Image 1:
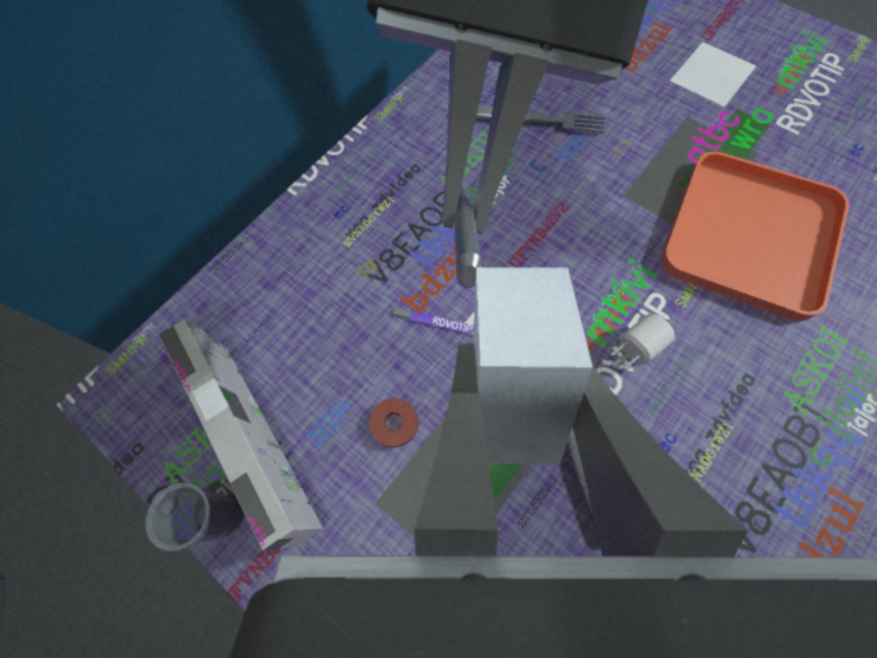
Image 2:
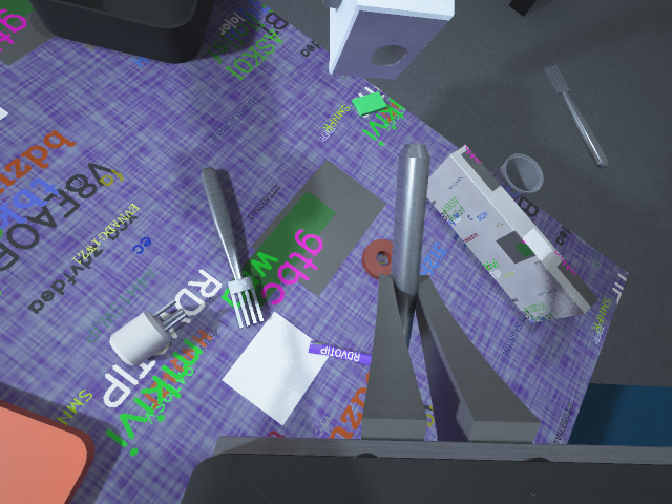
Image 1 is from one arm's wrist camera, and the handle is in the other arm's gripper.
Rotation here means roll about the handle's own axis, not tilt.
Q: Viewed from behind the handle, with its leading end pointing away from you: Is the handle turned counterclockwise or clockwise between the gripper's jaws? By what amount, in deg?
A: Clockwise, 9°
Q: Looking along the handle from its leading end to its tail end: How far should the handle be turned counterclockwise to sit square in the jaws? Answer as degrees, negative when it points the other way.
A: -9
